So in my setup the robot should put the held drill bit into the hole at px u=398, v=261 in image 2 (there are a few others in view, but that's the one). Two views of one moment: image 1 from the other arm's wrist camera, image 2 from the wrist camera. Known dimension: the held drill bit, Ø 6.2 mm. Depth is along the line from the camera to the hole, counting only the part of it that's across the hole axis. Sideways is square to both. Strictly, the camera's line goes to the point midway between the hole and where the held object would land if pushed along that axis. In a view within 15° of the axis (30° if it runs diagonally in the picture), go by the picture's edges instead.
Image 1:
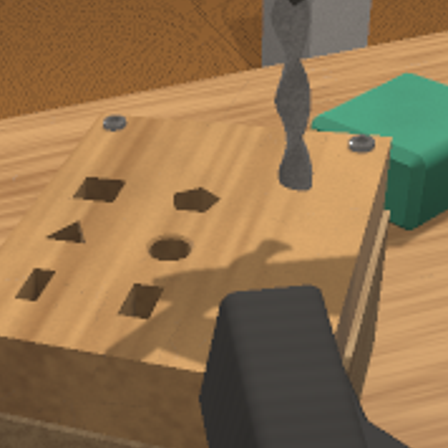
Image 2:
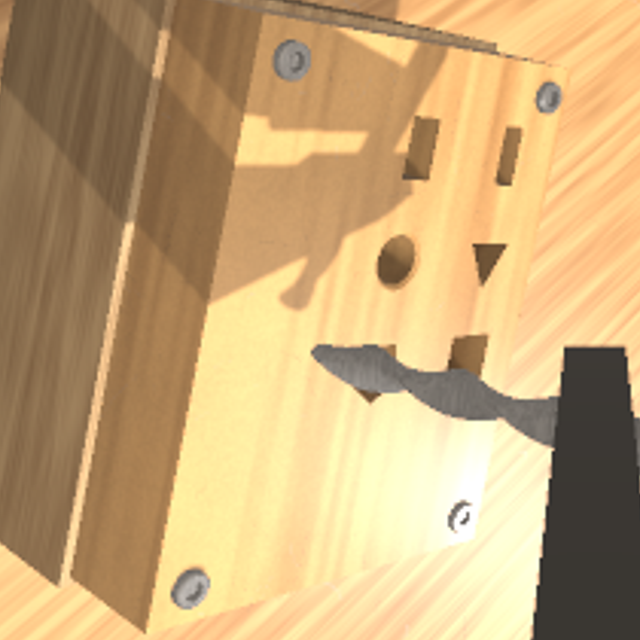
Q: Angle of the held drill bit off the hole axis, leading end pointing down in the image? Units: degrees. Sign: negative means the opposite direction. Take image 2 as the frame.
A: +6

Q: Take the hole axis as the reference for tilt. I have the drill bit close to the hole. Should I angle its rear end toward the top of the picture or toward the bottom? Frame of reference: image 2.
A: Bottom

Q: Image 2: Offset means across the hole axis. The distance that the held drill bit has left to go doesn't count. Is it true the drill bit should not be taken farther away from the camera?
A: No

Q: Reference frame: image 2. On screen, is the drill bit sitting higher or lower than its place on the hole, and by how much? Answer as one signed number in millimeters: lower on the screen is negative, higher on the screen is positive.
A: -16.2 mm

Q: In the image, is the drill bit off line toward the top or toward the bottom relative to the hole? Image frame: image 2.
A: Toward the bottom

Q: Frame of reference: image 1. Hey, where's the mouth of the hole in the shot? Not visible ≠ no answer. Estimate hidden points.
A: (169, 247)

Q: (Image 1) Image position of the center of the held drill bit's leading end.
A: (295, 185)

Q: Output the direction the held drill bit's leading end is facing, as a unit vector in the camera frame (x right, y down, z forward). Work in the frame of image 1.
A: [0.21, 0.74, 0.64]

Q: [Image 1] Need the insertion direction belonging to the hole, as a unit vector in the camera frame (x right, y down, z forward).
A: [0.12, 0.79, 0.60]

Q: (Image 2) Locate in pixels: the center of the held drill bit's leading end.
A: (326, 354)

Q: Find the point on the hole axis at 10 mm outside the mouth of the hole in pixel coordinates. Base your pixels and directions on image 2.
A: (445, 279)

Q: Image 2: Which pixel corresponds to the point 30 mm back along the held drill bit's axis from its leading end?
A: (501, 405)

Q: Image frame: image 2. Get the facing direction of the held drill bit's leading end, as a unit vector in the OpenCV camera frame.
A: [-0.84, -0.13, 0.53]

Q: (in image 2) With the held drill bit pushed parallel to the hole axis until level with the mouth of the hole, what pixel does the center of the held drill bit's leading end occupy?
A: (277, 331)

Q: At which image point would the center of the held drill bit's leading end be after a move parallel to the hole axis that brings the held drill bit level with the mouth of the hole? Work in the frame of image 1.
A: (292, 233)
